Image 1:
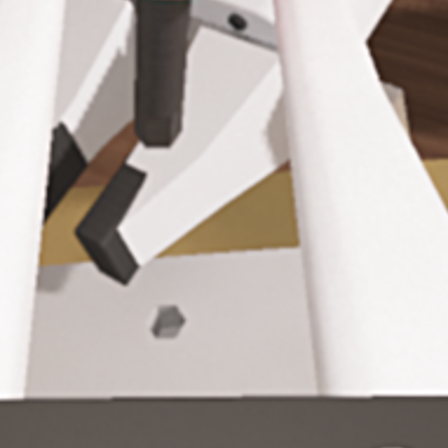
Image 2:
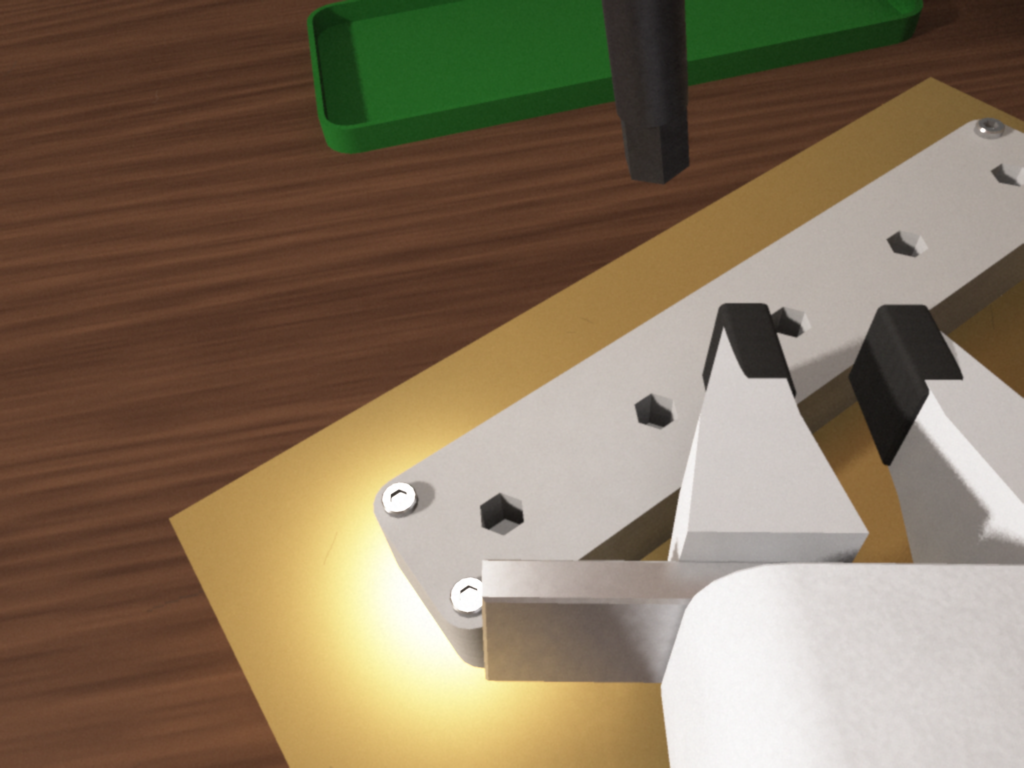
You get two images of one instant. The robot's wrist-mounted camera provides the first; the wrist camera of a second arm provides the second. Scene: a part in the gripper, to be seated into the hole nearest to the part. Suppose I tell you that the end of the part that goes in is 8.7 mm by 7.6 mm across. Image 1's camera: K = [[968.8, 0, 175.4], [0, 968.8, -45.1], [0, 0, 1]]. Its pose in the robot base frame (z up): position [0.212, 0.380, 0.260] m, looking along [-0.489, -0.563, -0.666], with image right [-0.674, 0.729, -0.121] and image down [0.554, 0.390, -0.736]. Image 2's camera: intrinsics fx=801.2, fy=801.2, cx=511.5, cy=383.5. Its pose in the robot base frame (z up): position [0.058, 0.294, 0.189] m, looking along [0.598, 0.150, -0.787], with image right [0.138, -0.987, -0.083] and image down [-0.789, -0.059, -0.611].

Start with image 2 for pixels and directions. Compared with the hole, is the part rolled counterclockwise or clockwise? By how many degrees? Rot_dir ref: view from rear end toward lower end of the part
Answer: Counterclockwise, 0.2 degrees
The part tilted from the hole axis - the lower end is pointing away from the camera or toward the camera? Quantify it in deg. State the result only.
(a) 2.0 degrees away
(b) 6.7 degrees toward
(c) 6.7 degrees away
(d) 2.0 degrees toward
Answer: c
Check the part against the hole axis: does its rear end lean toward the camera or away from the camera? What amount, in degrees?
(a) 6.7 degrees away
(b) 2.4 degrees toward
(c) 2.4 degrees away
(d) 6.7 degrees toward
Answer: d
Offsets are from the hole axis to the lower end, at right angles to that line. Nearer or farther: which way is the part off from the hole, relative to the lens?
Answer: Nearer
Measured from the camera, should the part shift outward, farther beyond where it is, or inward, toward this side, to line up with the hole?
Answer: Outward
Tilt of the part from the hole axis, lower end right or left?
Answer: Right
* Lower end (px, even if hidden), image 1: (157, 133)
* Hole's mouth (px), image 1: (166, 321)
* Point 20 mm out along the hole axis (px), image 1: (153, 275)
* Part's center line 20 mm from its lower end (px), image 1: (161, 58)
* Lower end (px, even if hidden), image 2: (657, 164)
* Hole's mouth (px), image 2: (656, 411)
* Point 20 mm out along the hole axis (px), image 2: (662, 345)
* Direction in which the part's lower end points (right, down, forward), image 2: [0.21, 0.52, 0.83]
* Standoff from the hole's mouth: 63.9 mm
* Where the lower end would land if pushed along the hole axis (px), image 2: (637, 436)
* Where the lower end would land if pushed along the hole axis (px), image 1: (196, 309)
